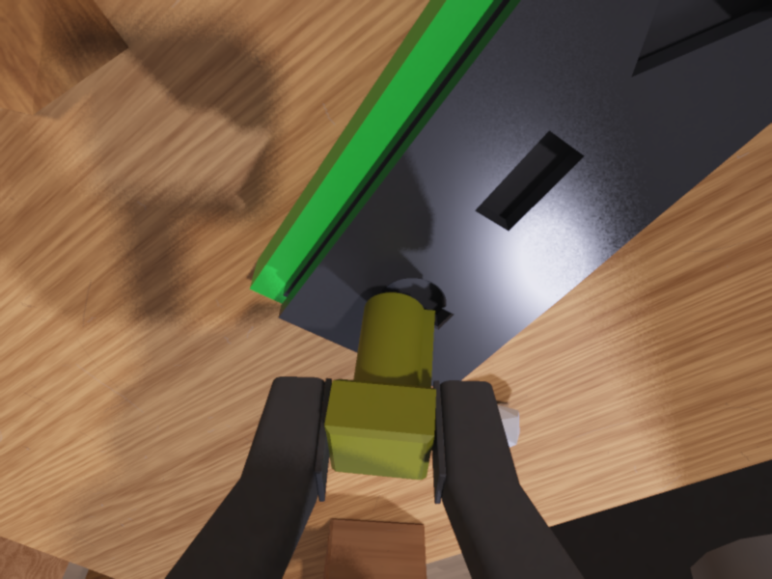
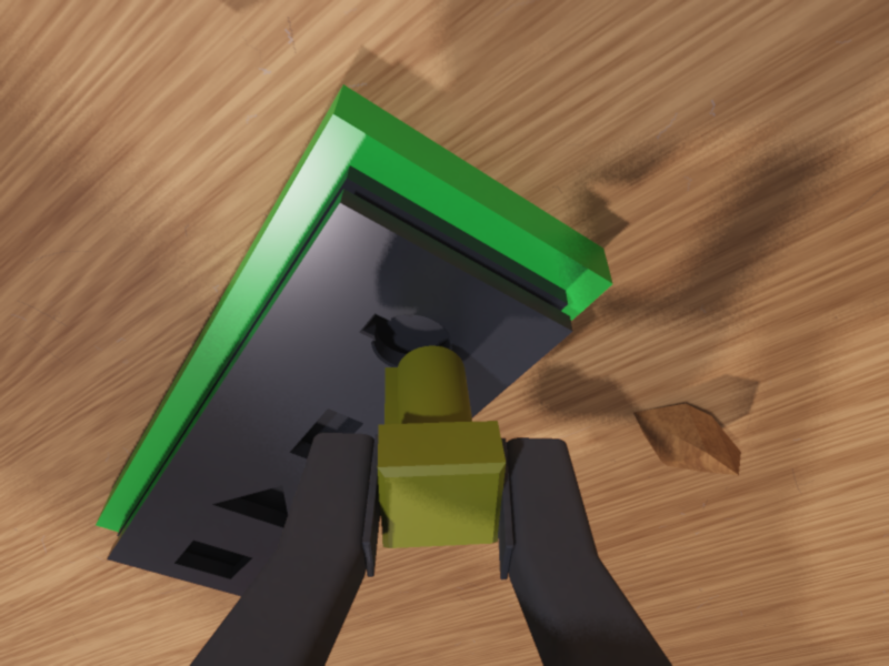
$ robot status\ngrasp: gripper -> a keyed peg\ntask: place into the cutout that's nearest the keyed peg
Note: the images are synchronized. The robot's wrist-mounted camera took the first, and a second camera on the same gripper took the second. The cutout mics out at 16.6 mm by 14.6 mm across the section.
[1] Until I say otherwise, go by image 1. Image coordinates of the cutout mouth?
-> (411, 304)
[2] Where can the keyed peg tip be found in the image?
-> (394, 310)
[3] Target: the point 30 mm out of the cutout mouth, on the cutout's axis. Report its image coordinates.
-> (416, 419)
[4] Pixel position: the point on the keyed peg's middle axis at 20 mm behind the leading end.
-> (385, 394)
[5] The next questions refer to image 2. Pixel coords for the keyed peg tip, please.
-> (430, 371)
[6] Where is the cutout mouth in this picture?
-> (411, 344)
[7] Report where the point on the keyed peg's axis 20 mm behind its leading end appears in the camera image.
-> (436, 449)
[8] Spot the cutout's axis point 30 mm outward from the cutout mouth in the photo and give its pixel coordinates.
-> (399, 481)
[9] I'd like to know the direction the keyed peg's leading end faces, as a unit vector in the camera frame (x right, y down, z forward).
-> [-0.07, -0.58, 0.81]
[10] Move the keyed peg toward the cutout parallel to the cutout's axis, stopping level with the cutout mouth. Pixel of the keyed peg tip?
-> (431, 354)
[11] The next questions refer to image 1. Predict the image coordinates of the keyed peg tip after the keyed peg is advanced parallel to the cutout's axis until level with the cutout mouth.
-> (394, 296)
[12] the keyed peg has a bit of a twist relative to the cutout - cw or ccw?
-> ccw
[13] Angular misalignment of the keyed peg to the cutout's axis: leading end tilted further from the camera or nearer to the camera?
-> Nearer
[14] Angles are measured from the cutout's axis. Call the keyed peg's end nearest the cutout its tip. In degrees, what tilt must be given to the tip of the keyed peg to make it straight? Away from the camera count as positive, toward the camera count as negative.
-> +8°
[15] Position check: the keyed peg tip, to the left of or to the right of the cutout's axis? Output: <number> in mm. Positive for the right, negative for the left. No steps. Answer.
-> -4
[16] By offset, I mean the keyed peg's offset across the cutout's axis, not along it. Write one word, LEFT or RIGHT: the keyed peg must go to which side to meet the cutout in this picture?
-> RIGHT
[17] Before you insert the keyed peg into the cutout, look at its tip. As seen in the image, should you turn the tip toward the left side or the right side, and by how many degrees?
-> The left side, 6 degrees
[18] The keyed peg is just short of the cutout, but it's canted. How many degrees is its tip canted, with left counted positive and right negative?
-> -6°
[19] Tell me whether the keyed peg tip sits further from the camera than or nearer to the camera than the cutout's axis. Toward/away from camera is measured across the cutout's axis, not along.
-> Nearer
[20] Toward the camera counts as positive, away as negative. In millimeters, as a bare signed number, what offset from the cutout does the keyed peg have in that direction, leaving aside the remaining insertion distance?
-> 3
